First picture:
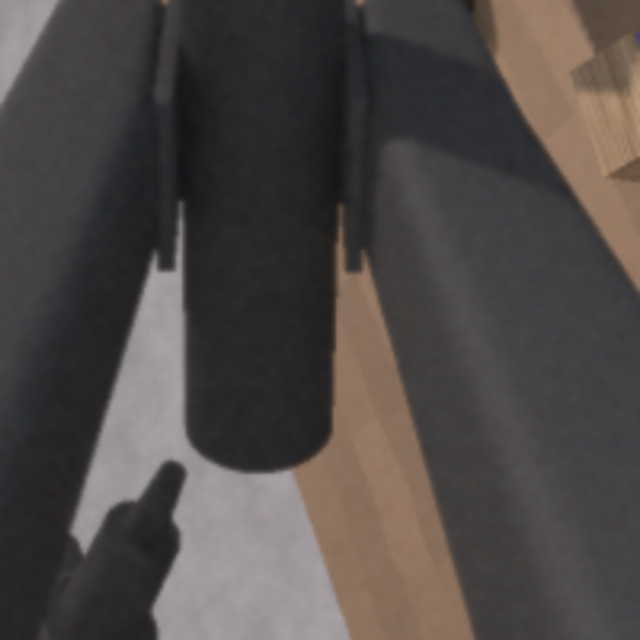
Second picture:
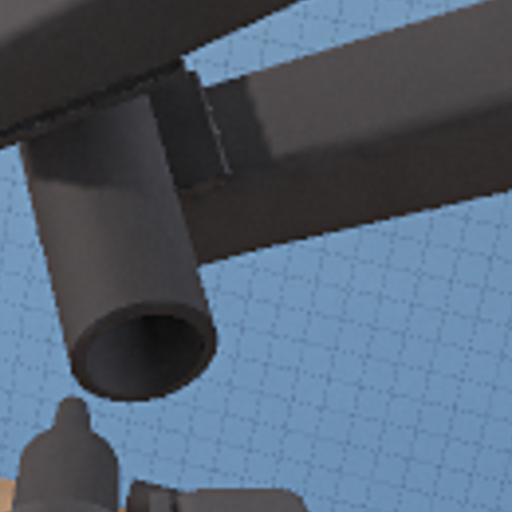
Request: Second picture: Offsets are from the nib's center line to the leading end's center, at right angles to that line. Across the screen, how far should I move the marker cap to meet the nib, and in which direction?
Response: 4.8 mm to the left

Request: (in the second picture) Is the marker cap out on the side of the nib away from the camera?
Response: Yes

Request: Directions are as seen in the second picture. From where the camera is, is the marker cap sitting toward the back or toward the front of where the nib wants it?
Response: back

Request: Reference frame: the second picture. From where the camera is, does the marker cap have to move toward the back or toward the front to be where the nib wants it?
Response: front

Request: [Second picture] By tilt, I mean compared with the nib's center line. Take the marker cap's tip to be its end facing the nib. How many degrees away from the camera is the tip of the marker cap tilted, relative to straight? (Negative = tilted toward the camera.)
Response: 18°

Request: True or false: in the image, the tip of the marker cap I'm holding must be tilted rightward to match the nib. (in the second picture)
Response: False

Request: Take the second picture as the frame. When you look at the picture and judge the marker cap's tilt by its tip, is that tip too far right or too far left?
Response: The tip is too far right.
